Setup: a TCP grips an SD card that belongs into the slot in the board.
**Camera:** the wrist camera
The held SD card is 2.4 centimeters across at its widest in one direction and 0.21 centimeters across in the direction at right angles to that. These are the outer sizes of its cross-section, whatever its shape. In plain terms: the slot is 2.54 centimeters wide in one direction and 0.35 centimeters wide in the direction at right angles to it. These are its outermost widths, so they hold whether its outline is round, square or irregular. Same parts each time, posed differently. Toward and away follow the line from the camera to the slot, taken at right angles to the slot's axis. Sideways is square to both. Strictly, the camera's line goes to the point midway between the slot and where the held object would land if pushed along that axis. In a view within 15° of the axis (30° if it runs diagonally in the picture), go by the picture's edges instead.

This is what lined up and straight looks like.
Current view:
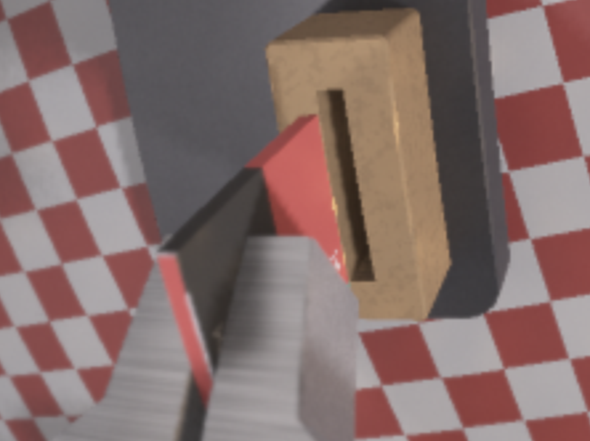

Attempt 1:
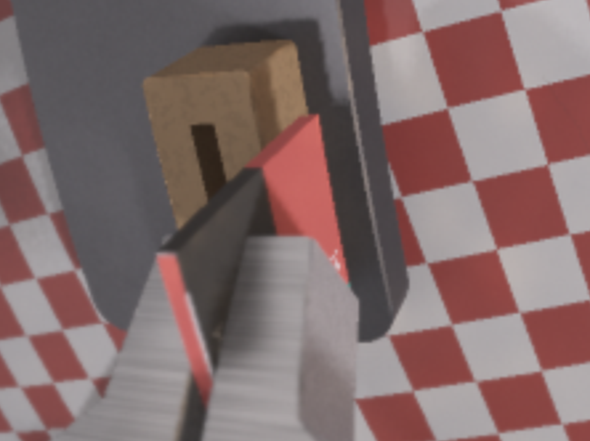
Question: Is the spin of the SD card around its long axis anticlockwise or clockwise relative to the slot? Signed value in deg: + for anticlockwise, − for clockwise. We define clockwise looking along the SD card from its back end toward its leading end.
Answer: -0.9
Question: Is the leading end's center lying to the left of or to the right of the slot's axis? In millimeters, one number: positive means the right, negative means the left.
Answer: 8.7
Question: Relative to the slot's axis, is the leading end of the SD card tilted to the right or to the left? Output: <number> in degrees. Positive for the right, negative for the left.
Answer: 0.0
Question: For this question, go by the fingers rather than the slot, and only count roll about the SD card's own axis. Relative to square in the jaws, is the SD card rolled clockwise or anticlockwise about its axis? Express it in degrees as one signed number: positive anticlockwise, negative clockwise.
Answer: 0.0
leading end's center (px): (327, 213)
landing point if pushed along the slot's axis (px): (335, 203)

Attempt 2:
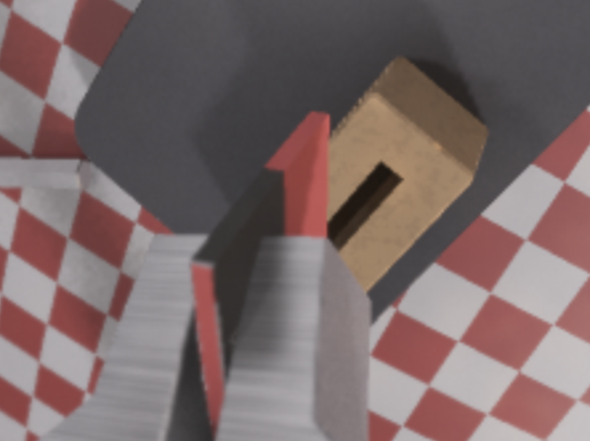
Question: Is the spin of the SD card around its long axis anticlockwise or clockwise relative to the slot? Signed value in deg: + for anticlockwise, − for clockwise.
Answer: 34.6
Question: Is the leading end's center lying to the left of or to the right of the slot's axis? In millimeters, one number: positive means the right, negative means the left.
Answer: -3.0
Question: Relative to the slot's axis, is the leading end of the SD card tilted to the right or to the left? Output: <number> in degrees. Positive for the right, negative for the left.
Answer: 0.0
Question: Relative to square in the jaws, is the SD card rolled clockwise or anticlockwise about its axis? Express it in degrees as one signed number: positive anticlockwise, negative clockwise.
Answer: -11.6
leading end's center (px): (319, 209)
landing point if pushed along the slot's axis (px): (329, 193)

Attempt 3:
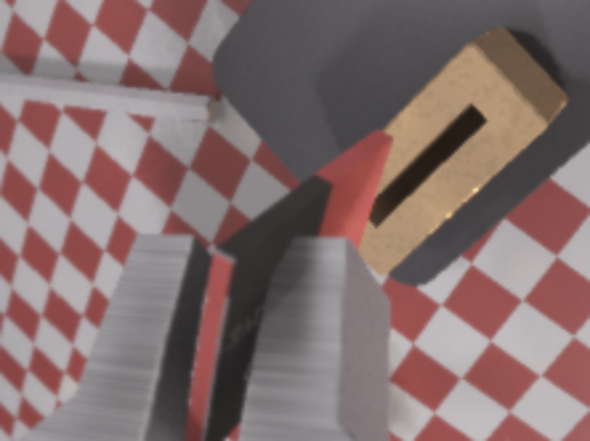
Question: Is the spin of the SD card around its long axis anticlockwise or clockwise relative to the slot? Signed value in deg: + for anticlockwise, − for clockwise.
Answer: 24.0
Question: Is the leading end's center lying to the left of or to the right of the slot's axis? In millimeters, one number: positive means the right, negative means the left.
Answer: 2.6
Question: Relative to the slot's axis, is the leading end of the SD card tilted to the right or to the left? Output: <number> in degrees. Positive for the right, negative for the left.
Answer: 0.0
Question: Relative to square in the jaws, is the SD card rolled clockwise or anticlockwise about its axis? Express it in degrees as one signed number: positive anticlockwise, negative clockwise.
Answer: -25.0
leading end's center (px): (357, 224)
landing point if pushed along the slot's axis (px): (437, 152)

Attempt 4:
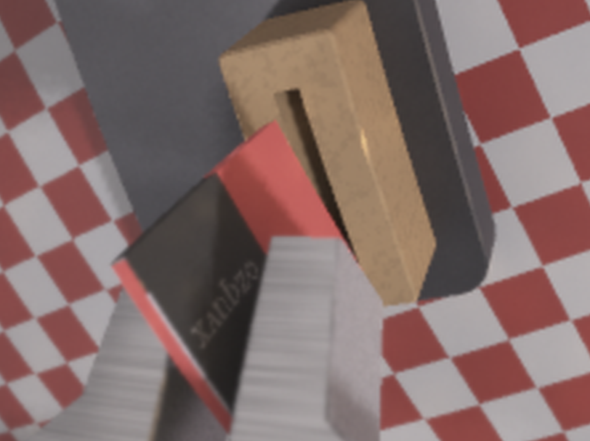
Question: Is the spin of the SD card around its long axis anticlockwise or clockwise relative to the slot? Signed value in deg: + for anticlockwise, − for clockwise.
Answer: 13.4
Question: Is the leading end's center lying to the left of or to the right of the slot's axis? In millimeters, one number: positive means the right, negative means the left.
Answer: 2.0
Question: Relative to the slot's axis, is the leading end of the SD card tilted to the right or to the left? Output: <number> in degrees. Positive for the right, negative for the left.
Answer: 4.0
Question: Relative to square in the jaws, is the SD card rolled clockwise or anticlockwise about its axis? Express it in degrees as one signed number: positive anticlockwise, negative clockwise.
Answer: 21.2
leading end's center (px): (320, 213)
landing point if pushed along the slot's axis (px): (338, 184)

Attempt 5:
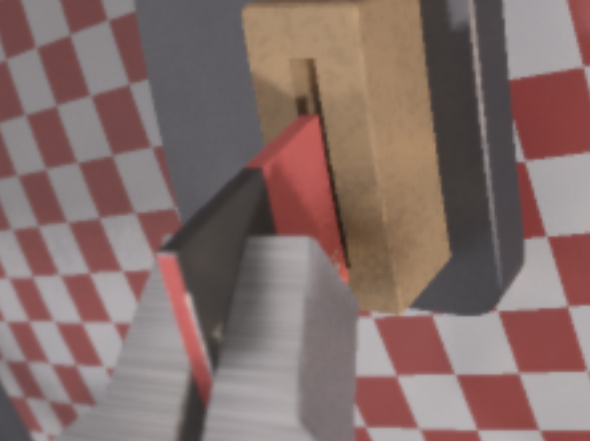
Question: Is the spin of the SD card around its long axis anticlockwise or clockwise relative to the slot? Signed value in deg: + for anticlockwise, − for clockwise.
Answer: 0.0
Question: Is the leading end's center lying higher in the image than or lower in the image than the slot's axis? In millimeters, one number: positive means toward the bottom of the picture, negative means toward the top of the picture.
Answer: 4.6
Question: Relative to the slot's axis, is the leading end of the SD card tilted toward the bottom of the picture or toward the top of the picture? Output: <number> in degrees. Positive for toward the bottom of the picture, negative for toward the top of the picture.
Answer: -6.4
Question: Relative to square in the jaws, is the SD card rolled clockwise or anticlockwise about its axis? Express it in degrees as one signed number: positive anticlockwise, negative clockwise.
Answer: 0.0
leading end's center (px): (327, 213)
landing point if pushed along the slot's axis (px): (329, 212)

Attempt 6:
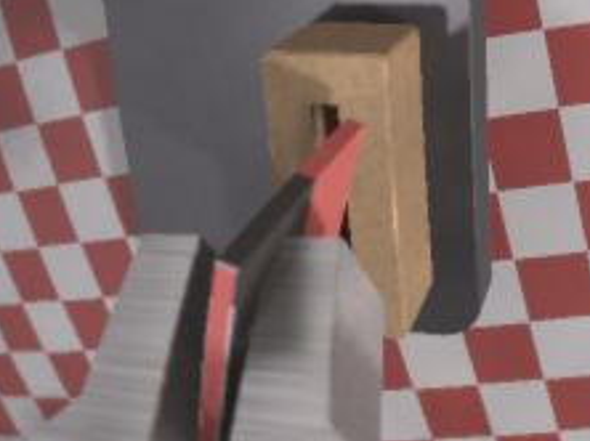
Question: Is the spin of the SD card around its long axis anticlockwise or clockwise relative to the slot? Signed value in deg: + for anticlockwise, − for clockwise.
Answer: -17.9
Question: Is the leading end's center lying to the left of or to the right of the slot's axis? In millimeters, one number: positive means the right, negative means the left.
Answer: 0.6
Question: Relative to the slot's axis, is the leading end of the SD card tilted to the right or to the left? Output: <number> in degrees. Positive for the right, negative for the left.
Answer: 0.0
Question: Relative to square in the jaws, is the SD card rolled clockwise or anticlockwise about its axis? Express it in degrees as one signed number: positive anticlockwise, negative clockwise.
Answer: -22.2
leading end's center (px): (334, 213)
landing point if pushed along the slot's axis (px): (346, 197)

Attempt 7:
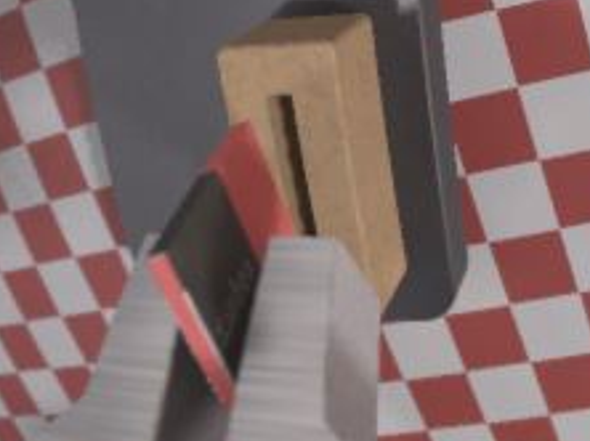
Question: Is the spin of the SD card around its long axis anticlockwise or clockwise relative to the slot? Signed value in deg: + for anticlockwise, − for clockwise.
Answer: 11.2
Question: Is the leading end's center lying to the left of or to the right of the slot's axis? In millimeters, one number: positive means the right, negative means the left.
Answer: 0.3
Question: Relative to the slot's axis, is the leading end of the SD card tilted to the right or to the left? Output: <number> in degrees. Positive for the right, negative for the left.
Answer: -8.5
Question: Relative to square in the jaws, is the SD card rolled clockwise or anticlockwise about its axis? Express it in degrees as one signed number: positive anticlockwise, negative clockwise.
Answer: 11.3
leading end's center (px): (280, 215)
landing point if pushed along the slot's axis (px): (299, 193)
